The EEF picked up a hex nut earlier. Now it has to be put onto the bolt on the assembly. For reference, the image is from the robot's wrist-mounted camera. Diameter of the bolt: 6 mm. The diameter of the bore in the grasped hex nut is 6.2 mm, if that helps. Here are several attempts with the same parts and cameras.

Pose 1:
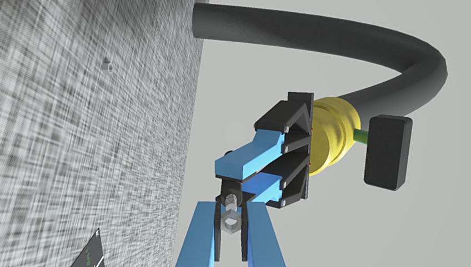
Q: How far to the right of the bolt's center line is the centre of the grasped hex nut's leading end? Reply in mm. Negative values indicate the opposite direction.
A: 0.0

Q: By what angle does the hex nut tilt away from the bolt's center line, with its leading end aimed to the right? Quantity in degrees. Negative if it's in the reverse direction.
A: 0

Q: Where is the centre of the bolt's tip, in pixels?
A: x=231, y=208

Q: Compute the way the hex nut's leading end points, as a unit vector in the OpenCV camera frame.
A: [-0.01, -0.21, 0.98]

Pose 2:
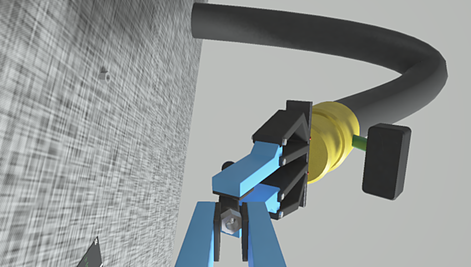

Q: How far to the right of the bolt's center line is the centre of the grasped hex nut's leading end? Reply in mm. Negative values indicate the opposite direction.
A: 0.9

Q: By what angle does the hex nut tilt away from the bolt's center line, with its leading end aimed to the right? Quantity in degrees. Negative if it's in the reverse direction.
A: -11

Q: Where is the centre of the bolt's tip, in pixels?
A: x=228, y=228

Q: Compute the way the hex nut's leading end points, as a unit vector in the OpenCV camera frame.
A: [-0.19, -0.27, 0.94]

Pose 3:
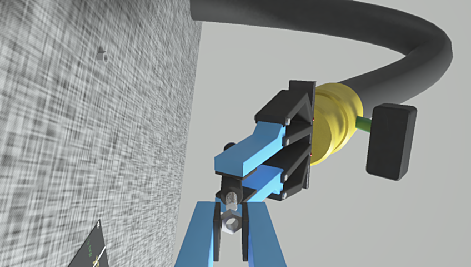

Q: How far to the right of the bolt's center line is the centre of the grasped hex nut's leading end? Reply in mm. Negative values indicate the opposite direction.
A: -0.9

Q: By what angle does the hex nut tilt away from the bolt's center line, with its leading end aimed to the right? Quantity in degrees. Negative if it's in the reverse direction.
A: -15

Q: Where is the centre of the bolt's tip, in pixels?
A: x=231, y=207

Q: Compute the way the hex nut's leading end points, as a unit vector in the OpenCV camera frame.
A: [-0.26, -0.27, 0.93]

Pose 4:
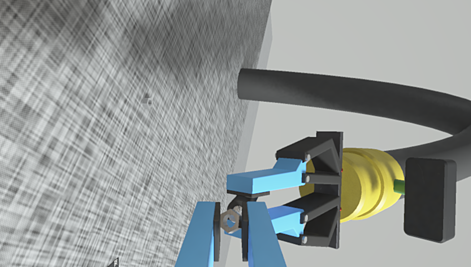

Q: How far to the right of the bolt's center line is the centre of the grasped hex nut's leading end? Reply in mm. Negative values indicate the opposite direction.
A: -0.1

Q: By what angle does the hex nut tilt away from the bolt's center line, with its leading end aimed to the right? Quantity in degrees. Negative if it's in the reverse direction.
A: 11

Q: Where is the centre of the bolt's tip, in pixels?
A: x=234, y=216

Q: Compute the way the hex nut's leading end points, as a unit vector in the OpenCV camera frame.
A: [0.33, 0.32, 0.89]

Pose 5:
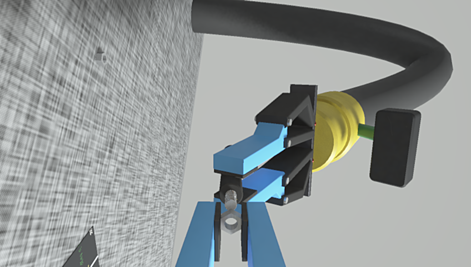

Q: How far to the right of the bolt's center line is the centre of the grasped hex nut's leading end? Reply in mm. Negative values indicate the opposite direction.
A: 0.2

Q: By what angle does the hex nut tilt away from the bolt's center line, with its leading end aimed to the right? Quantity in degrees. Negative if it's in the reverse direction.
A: 0

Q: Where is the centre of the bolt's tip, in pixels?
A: x=230, y=205

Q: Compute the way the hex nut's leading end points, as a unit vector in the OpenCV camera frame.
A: [-0.01, -0.22, 0.97]

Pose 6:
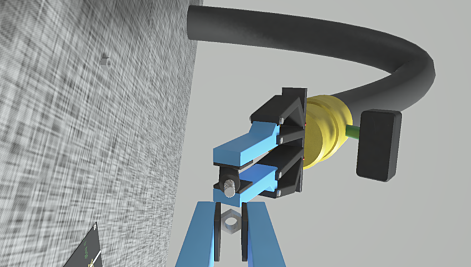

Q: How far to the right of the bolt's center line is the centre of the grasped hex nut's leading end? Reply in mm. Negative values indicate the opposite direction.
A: 0.0

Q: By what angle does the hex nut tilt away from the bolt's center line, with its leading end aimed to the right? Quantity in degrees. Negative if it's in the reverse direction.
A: -2

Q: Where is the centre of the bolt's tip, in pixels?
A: x=229, y=192

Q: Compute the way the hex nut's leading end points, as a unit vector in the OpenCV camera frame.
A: [-0.07, -0.17, 0.98]

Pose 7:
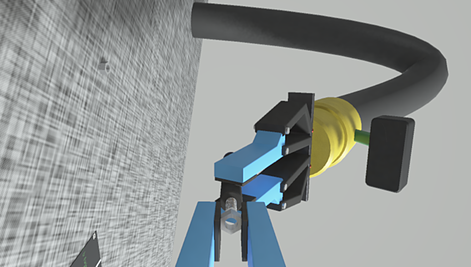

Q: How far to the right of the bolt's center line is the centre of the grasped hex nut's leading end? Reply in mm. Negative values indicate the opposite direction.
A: 0.0

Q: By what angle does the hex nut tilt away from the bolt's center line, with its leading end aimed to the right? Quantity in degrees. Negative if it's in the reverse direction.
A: 0

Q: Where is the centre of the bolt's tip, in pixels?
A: x=231, y=212

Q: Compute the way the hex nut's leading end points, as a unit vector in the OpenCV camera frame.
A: [-0.01, -0.21, 0.98]

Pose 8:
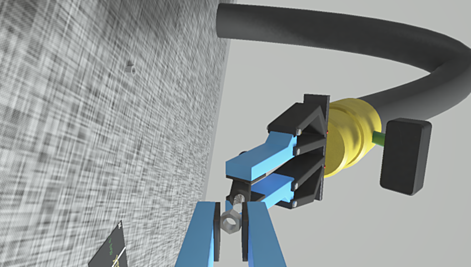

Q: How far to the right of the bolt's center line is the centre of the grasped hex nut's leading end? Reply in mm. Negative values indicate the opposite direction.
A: -1.9

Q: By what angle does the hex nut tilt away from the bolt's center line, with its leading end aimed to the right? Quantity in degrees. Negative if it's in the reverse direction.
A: 11

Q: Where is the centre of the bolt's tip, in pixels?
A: x=238, y=208

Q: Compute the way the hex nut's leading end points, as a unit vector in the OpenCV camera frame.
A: [0.26, -0.23, 0.94]
